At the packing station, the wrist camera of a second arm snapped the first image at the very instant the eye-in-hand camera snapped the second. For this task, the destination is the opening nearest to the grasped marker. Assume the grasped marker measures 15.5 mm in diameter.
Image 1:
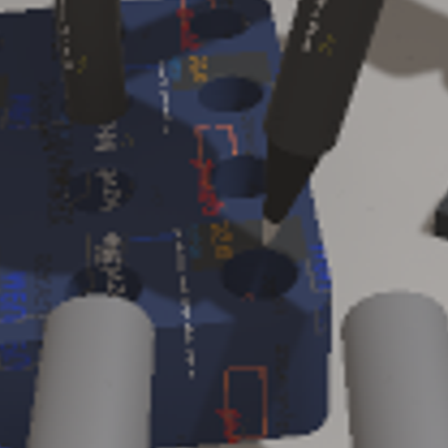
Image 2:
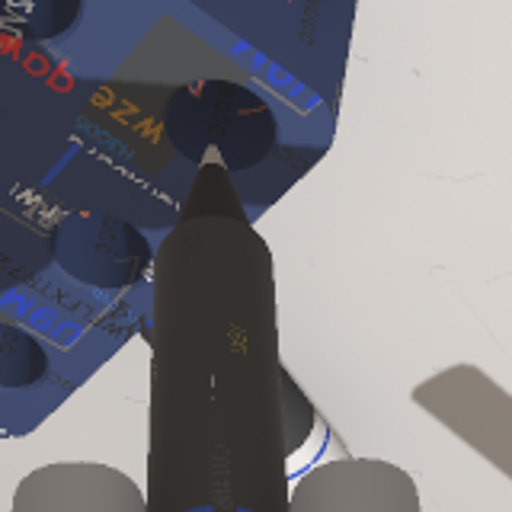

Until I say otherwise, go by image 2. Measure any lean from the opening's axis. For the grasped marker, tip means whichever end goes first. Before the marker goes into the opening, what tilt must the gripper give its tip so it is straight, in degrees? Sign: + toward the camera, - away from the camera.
+12°
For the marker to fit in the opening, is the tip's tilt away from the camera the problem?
Yes
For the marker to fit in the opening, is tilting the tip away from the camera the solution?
No
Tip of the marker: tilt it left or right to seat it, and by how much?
Right by 7°
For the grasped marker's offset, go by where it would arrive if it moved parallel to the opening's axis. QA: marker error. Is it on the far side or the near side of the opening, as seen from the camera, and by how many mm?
Near side, 2 mm
